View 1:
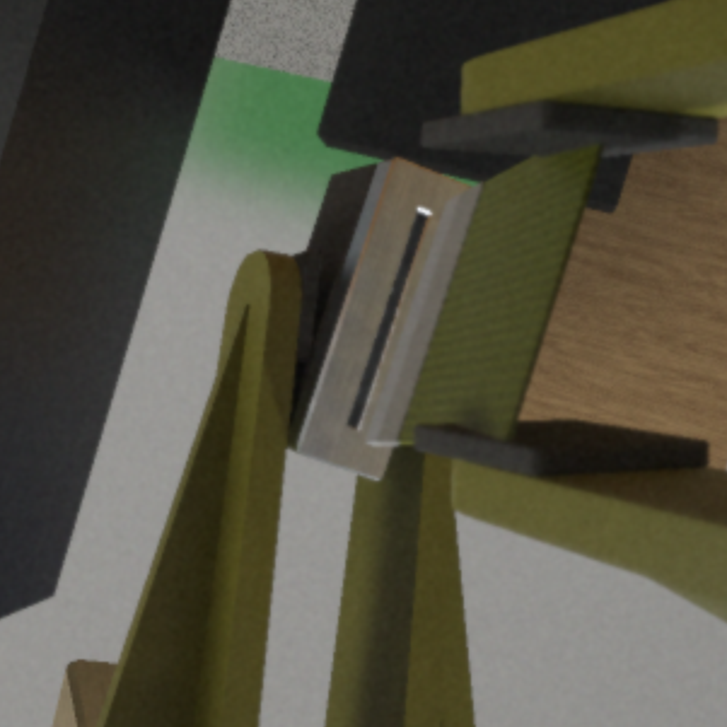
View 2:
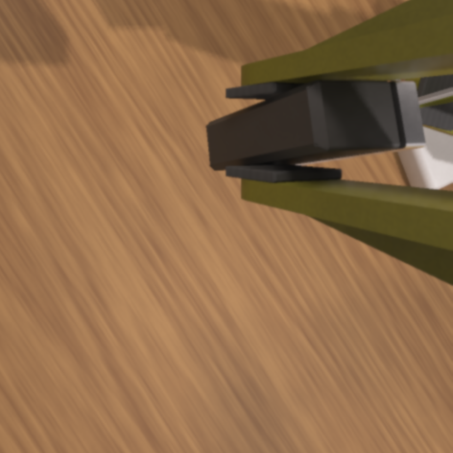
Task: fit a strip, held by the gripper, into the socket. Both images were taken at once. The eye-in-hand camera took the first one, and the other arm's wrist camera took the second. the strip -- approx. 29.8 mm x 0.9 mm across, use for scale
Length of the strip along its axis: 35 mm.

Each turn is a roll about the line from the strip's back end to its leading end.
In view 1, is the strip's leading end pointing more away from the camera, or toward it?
Away
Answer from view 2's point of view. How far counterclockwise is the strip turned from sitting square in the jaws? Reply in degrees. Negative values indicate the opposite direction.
21
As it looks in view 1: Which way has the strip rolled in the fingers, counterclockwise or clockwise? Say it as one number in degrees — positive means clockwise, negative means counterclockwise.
21
